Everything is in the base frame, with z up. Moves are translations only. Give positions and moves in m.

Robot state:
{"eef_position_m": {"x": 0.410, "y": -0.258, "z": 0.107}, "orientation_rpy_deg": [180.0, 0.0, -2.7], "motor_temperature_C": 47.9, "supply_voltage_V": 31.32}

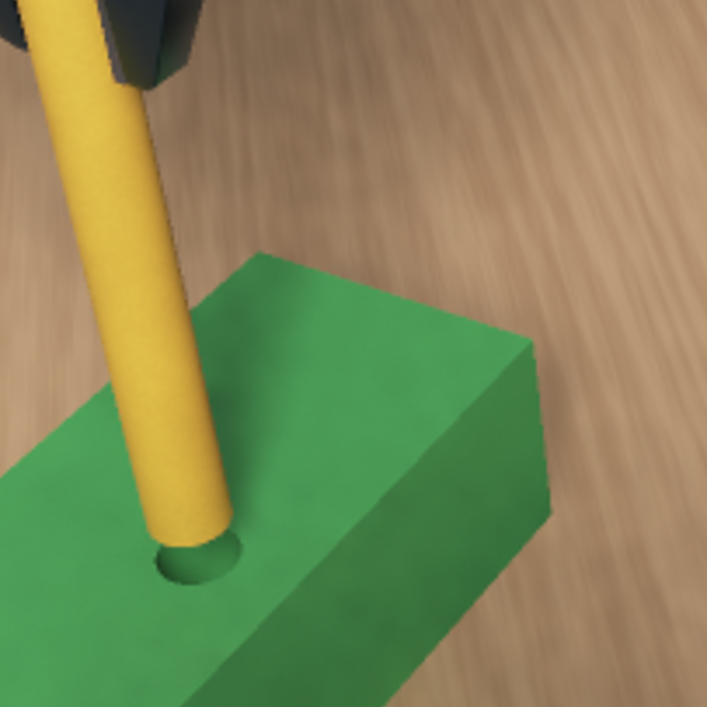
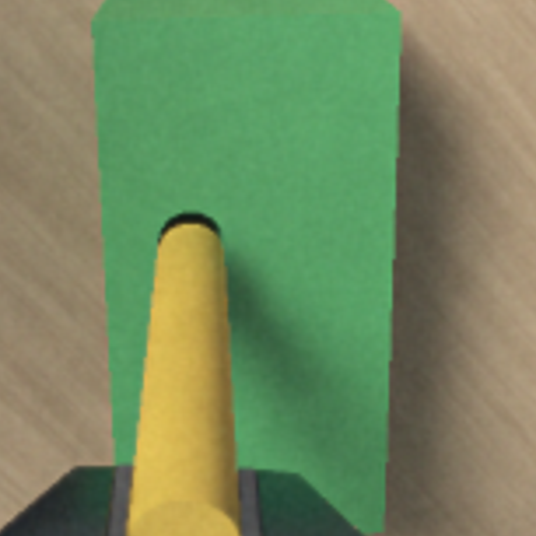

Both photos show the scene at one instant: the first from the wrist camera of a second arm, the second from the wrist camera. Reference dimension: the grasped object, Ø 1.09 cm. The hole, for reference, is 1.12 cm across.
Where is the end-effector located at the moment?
{"x": 0.410, "y": -0.258, "z": 0.107}

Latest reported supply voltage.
31.32 V
